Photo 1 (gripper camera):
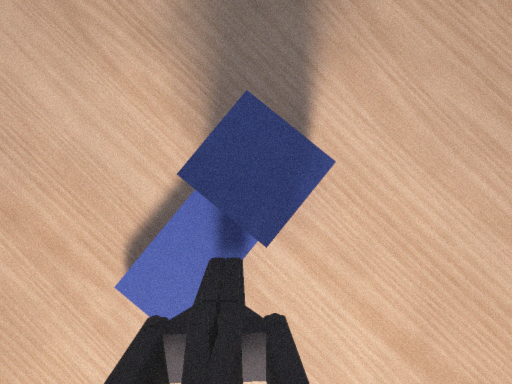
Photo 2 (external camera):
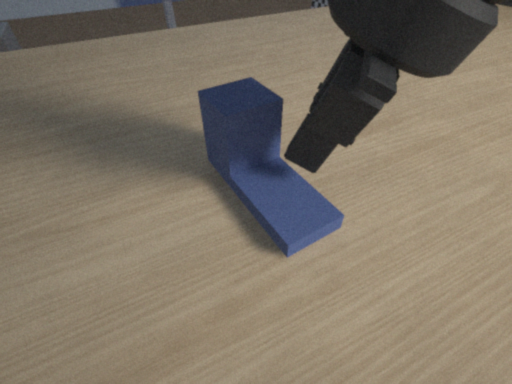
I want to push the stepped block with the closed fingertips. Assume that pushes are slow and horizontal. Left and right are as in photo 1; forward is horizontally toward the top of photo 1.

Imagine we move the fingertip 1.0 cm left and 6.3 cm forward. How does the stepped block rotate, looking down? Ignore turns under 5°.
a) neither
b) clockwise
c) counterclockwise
b

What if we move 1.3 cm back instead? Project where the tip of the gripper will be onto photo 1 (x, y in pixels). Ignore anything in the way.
[227, 306]

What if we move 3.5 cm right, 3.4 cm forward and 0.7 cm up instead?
[298, 211]

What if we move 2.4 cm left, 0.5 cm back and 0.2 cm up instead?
[176, 290]
